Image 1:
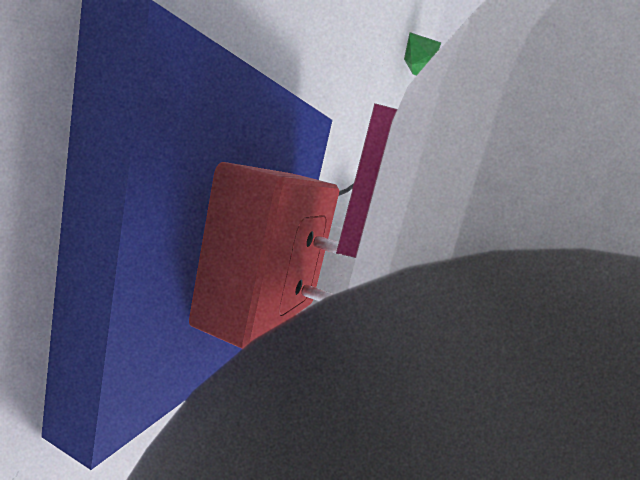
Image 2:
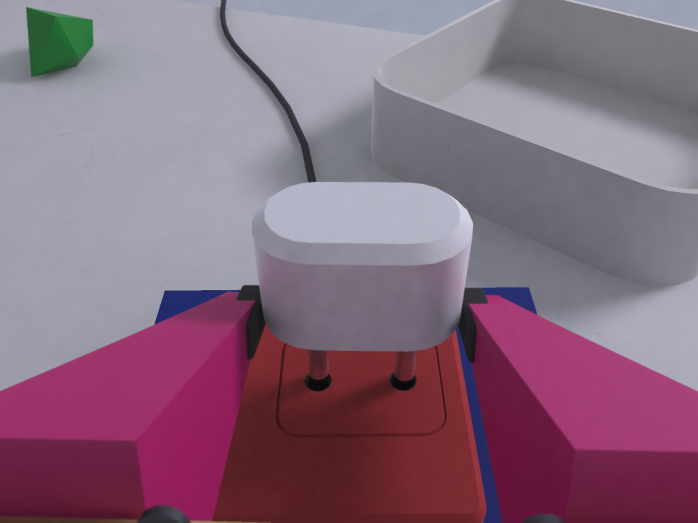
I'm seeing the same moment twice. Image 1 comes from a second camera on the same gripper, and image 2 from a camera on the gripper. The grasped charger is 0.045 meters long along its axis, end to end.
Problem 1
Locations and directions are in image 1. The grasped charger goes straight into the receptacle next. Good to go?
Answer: Yes. It's lined up and straight, so guide it straight in.
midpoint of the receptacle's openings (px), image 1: [304, 263]
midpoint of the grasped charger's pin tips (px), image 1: [309, 265]
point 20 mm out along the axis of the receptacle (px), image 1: [354, 280]
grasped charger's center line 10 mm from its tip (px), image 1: [334, 273]
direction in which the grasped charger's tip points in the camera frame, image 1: [-0.91, -0.28, 0.31]
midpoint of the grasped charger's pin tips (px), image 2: [361, 374]
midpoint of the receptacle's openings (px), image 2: [360, 380]
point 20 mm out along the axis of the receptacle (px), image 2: [360, 318]
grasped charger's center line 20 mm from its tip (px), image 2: [361, 311]
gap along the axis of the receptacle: 2.0 mm
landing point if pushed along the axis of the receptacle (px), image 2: [361, 379]
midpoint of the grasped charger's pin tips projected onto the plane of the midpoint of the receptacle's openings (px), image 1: [304, 263]
